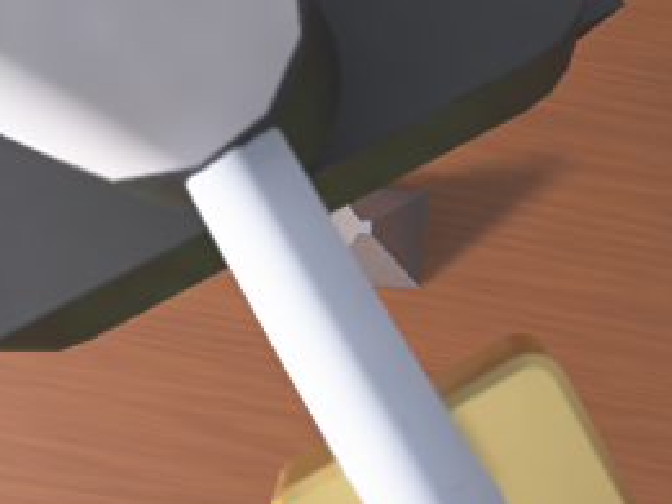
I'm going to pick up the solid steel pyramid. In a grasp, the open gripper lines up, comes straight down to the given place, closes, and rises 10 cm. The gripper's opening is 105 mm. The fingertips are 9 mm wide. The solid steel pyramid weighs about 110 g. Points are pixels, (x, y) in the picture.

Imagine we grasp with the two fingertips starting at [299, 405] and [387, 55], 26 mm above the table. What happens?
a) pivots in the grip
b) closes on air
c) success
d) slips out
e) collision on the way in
c
